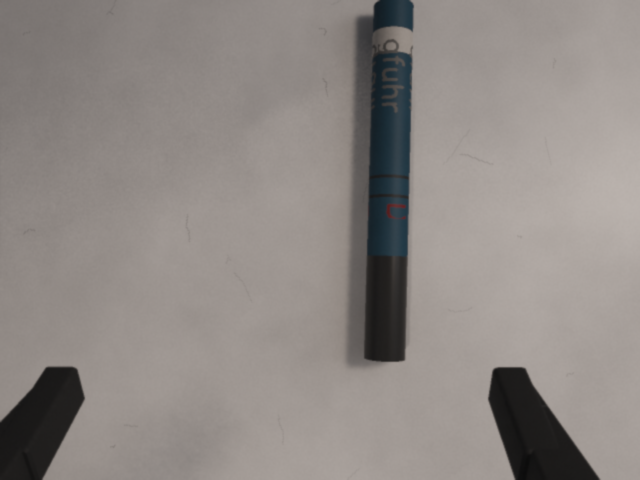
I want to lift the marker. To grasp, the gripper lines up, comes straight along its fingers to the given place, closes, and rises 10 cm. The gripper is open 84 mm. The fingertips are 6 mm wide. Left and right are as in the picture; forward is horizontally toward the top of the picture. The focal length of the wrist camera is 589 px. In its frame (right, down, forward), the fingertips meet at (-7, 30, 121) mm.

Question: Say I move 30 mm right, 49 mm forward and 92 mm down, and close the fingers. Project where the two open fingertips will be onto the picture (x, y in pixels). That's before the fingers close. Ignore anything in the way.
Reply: (272, 198) and (503, 197)

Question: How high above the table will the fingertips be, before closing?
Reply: 26 mm

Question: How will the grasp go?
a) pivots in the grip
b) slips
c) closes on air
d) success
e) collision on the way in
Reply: c
